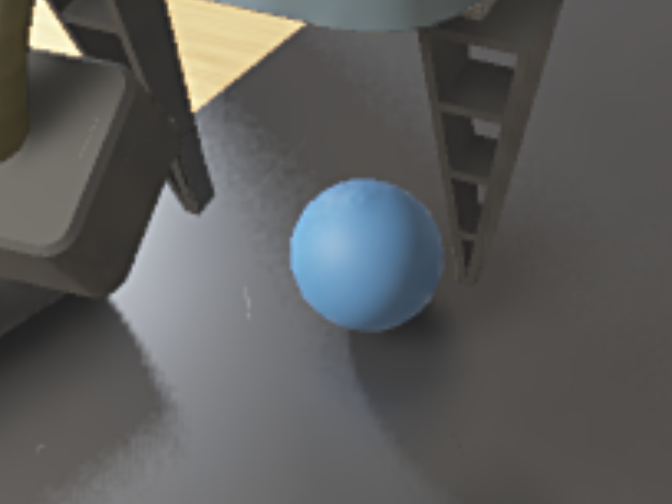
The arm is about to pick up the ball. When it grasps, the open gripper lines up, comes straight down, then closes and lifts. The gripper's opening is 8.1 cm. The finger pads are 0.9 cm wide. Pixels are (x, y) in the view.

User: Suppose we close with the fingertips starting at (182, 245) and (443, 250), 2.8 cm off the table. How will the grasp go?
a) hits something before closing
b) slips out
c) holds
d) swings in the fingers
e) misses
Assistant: c
